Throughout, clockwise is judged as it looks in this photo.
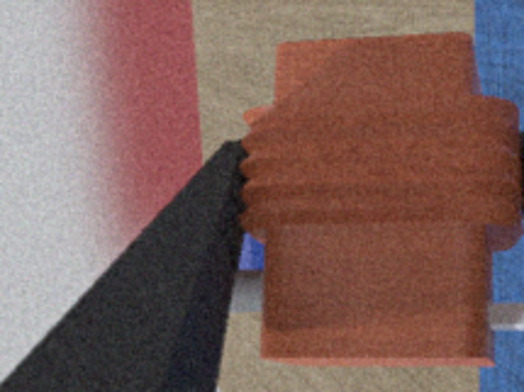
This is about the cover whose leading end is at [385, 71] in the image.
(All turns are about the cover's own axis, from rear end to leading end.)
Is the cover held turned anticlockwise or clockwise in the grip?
anticlockwise

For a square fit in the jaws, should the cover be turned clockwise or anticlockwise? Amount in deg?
clockwise, 9°
